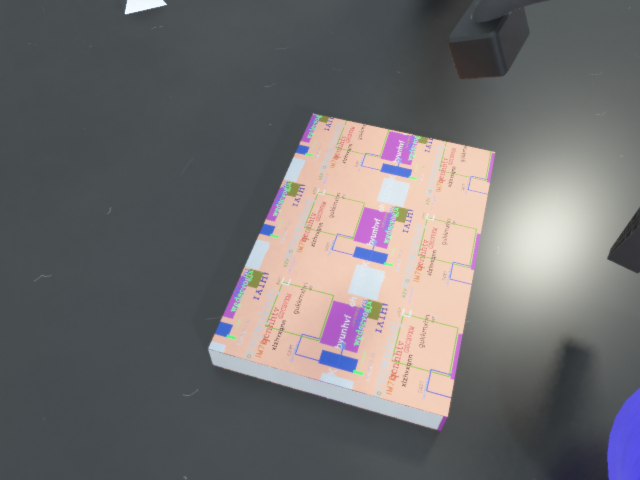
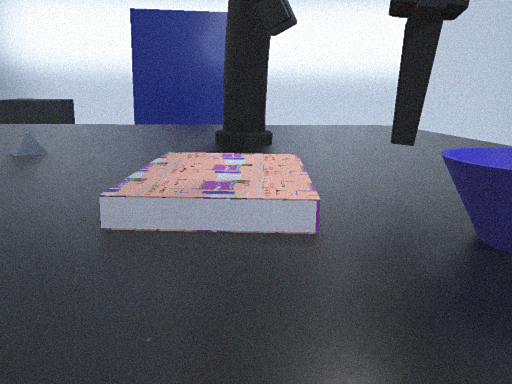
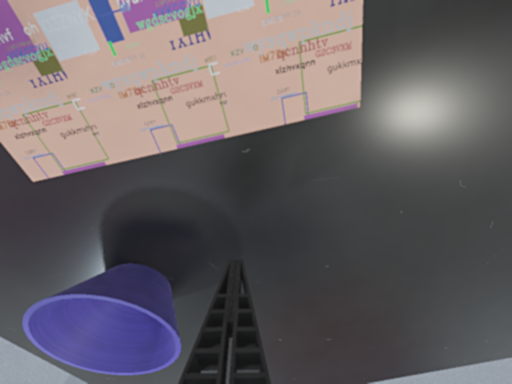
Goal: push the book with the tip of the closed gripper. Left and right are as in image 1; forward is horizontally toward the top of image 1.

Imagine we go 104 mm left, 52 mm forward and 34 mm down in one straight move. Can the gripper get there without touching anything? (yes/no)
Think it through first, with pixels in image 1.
Path of the gripper's tip: (623, 260) to (420, 223)
Height above the table: 43 mm to 9 mm
After 78 mm, a finger hits the book at (479, 238).
Answer: no
